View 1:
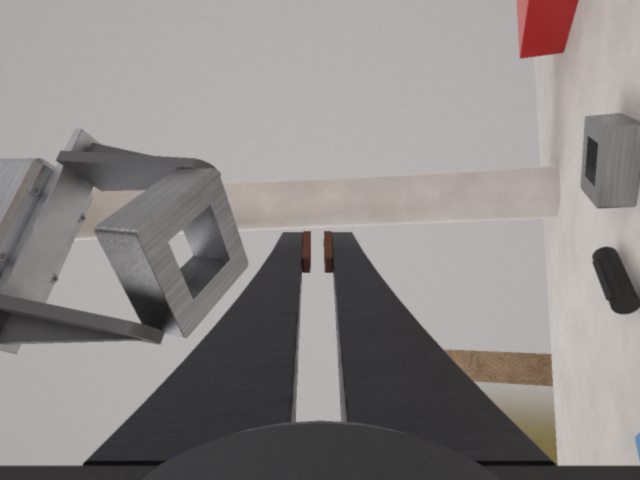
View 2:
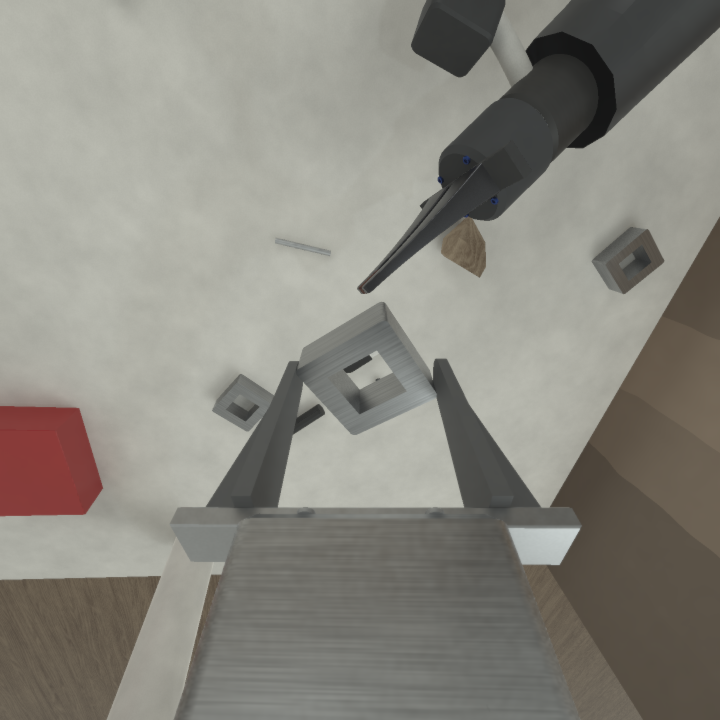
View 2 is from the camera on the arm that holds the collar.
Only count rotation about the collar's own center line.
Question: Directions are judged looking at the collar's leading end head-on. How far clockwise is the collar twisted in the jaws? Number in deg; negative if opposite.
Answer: 32
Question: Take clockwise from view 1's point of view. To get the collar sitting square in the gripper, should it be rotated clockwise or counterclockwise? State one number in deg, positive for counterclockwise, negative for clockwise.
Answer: 32
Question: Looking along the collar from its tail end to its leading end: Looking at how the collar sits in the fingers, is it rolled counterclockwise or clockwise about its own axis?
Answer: Counterclockwise
